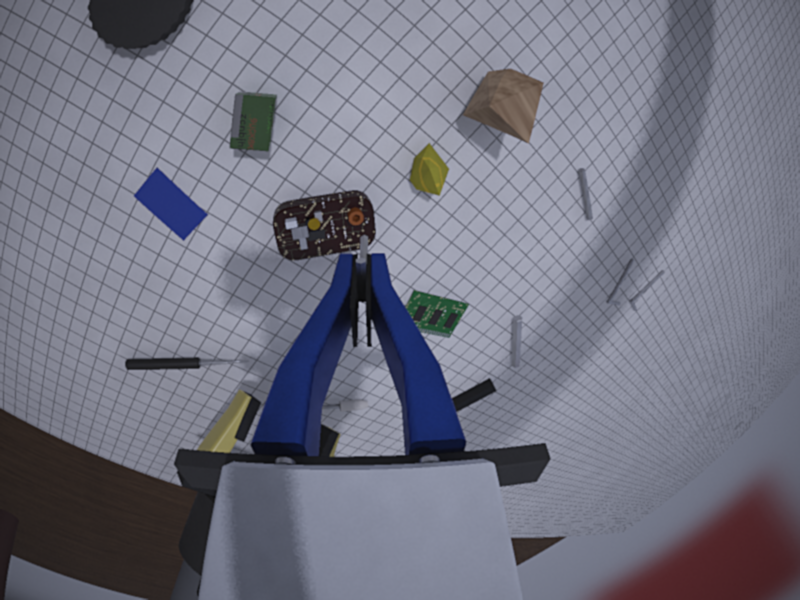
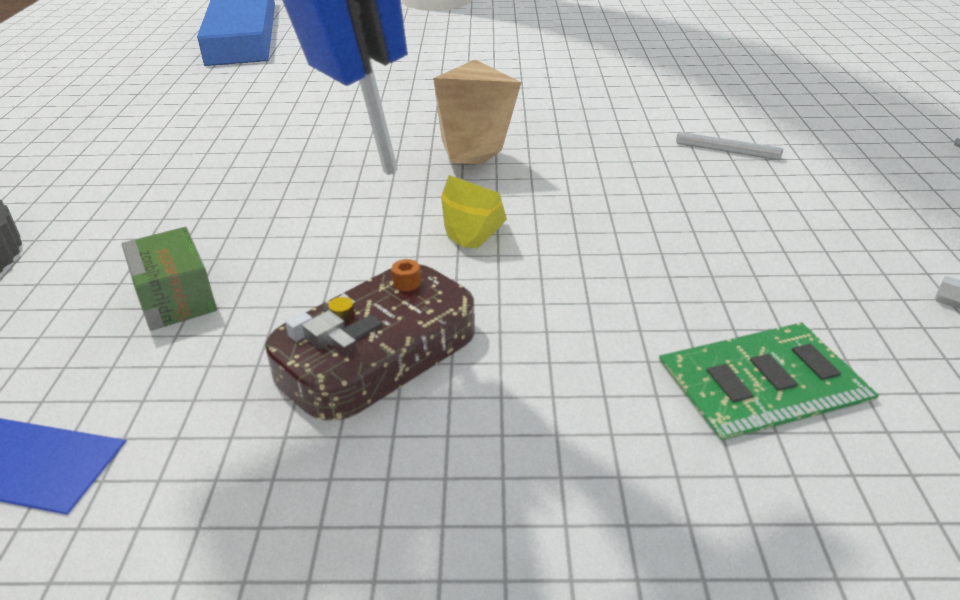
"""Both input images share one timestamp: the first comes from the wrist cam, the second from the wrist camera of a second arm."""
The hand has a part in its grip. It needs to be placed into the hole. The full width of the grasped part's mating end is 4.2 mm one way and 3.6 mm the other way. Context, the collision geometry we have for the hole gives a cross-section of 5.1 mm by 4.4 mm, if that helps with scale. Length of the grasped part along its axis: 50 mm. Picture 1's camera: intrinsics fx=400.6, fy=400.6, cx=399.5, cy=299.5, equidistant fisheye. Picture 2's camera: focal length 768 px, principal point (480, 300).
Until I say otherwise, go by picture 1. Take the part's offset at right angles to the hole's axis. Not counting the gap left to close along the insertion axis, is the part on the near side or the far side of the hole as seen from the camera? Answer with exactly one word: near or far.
near
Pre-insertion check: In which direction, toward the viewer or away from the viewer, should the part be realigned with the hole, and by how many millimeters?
Away from the viewer, 2.4 mm
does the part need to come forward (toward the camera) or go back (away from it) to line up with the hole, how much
back, 2.4 mm
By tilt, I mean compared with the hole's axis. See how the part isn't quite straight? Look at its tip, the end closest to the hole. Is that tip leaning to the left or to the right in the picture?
Right
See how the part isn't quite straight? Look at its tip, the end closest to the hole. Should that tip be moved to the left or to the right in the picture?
Left
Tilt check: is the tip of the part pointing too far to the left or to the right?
right
